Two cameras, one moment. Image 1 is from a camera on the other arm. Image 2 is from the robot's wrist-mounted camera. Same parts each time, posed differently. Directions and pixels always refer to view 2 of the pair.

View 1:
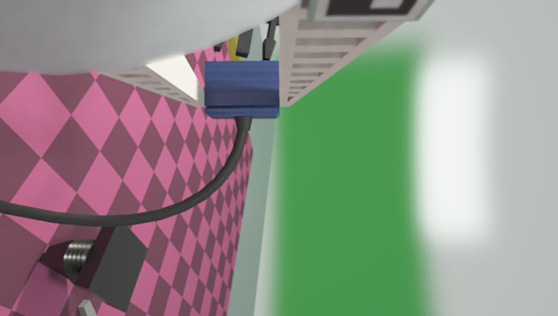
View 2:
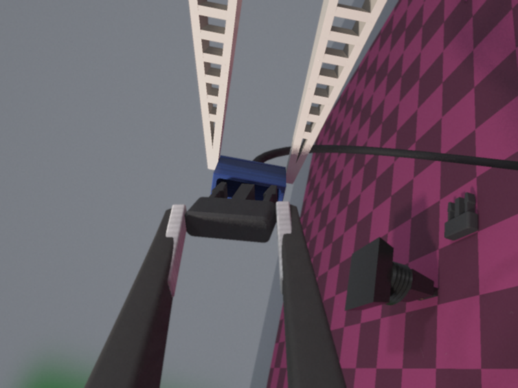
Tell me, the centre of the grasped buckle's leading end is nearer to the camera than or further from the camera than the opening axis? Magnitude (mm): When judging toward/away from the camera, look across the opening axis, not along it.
nearer, 2.2 mm
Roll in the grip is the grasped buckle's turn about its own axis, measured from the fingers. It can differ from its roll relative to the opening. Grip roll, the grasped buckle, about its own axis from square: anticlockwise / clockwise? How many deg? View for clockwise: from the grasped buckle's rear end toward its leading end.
0 degrees
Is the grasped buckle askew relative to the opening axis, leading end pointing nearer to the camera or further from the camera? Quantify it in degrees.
further, 1 degree
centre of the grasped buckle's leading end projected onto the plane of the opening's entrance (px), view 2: [249, 187]
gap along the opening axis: 3.8 mm

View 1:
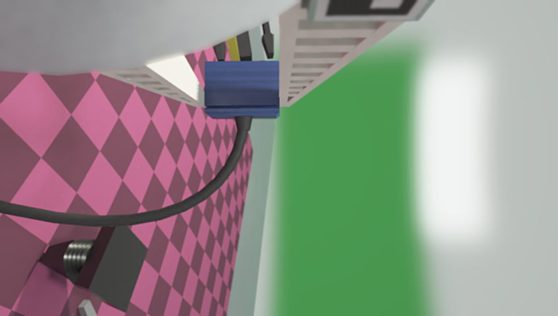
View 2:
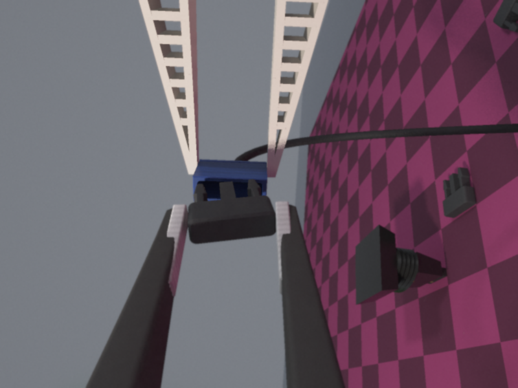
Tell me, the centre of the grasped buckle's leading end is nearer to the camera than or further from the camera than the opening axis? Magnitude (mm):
nearer, 1.3 mm
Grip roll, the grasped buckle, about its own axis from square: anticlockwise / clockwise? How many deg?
0 degrees
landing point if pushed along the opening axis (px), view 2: [226, 187]
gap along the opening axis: 2.2 mm

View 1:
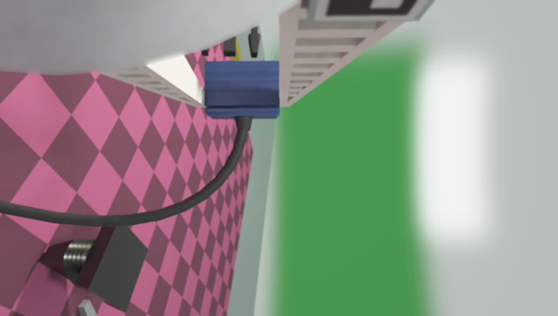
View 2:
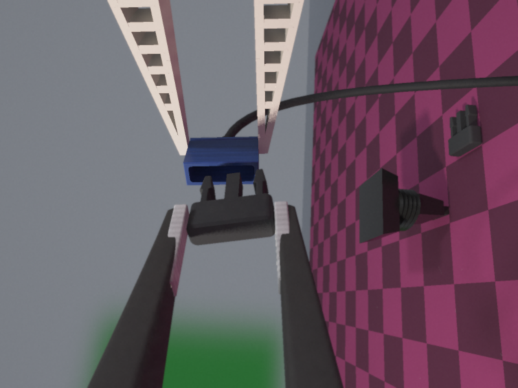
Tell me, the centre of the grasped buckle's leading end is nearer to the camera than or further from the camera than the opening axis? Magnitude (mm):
nearer, 1.2 mm
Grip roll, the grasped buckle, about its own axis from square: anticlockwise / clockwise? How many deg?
anticlockwise, 7 degrees
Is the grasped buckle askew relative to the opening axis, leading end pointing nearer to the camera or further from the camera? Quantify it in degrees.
0 degrees
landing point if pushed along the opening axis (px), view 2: [235, 173]
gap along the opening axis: 5.0 mm
